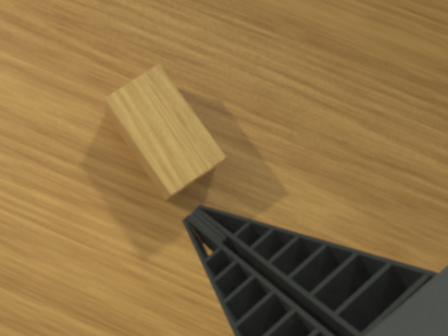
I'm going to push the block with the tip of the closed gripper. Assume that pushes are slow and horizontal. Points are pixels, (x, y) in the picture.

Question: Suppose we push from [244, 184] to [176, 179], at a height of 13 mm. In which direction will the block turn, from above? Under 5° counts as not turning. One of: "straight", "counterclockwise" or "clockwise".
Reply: clockwise
